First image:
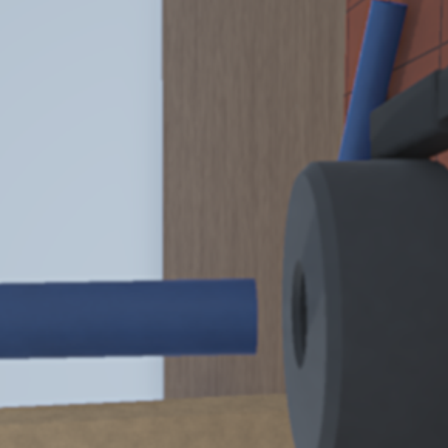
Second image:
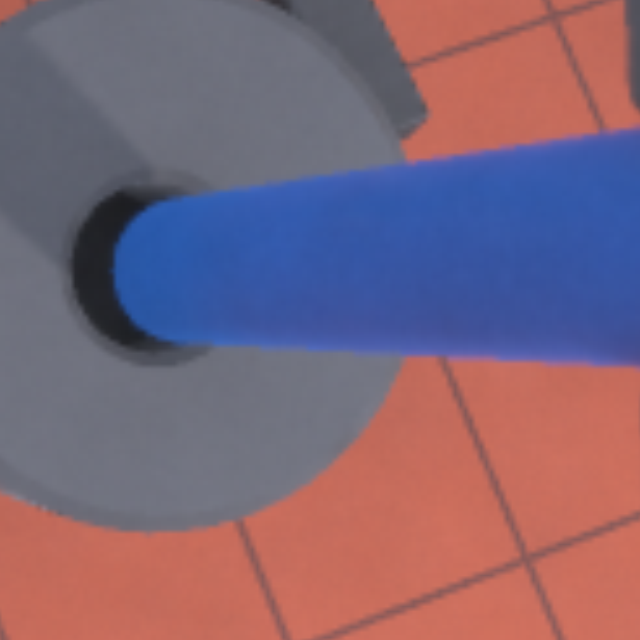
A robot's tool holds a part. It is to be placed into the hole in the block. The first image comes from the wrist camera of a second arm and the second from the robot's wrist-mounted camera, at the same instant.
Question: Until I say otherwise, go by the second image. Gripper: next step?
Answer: It's lined up and straight, so push it straight in.
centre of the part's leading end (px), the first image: (254, 316)
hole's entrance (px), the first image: (298, 314)
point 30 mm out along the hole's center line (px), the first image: (148, 317)
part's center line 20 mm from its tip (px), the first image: (154, 318)
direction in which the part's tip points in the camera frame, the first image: [1.00, -0.02, 0.03]
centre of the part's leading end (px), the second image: (183, 270)
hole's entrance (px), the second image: (158, 267)
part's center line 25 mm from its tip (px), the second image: (255, 267)
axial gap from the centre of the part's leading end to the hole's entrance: 8.7 mm
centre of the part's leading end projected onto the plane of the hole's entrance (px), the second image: (161, 271)
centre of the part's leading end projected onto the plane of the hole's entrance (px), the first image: (298, 315)
